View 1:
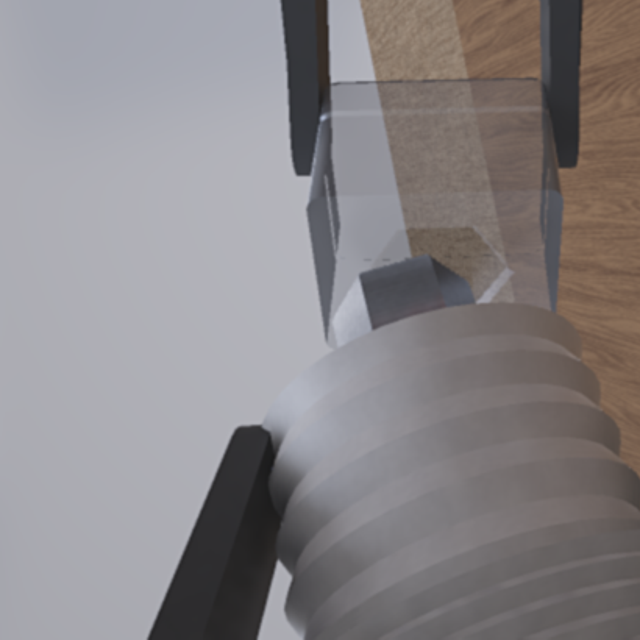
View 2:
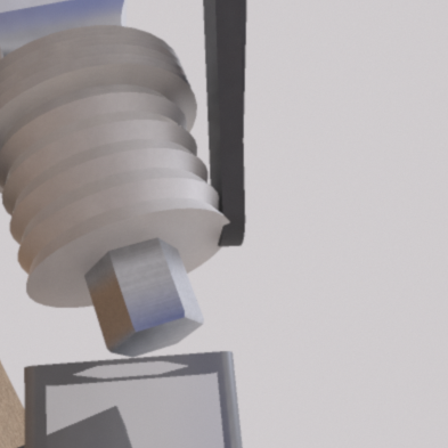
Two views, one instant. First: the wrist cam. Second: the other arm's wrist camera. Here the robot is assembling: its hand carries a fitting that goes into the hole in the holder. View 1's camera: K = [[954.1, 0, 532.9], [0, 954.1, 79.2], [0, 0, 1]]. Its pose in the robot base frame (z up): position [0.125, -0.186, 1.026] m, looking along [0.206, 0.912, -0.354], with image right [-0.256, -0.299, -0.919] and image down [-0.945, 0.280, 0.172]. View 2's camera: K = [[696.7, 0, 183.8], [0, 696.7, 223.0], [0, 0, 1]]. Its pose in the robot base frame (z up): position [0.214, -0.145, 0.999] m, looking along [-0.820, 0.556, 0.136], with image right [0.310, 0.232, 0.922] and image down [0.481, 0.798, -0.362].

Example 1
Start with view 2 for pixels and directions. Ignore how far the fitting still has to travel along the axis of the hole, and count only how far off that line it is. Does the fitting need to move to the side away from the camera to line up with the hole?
Yes
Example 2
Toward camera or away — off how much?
1.5 mm toward the camera.
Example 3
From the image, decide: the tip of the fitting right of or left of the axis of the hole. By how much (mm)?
right, 4.7 mm
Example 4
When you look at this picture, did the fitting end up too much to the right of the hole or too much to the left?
right
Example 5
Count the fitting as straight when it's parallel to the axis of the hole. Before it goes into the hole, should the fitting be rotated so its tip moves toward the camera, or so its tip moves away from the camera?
It should be rotated so its tip moves away from the camera.
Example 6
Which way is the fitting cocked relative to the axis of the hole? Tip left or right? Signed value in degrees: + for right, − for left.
14
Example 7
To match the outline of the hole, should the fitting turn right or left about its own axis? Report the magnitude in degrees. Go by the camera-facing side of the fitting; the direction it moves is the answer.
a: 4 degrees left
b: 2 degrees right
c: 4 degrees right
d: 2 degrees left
a
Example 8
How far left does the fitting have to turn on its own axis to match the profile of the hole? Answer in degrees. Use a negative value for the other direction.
4
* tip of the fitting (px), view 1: (400, 296)
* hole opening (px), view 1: (439, 274)
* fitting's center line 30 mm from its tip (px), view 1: (468, 539)
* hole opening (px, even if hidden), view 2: (131, 370)
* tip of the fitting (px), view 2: (157, 338)
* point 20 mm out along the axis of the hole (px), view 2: (124, 252)
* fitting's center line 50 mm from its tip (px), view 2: (75, 99)
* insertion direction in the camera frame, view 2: [0.08, 0.94, -0.32]
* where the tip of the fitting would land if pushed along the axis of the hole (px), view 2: (159, 366)
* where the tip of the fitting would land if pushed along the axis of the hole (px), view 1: (401, 268)
